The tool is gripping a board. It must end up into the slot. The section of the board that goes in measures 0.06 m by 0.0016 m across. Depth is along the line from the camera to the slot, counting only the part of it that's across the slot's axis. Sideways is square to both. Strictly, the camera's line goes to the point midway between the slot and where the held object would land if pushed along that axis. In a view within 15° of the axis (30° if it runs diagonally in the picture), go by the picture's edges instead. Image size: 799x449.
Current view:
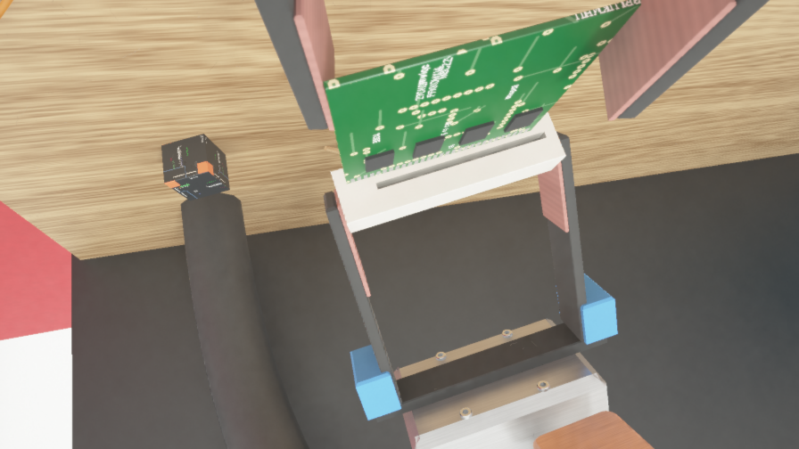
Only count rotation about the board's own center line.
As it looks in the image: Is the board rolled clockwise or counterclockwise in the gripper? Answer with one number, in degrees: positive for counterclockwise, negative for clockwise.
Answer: 15

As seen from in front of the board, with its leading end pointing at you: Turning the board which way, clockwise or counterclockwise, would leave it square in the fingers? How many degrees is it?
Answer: Counterclockwise, 15 degrees

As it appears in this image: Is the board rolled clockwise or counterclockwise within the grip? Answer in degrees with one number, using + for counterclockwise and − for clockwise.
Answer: 15

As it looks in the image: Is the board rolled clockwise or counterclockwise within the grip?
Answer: Counterclockwise
